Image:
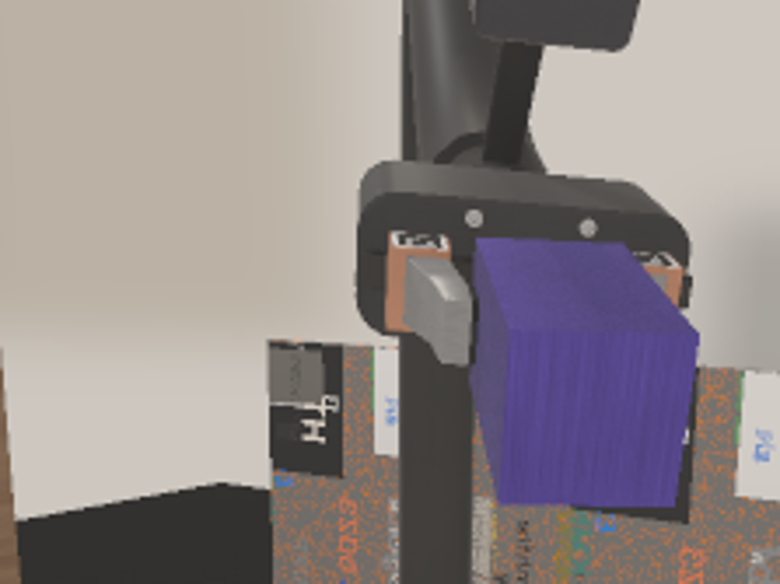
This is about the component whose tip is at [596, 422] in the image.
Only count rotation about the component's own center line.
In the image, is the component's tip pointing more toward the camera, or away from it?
Toward

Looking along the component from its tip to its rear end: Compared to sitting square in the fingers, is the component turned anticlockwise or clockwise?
Anticlockwise
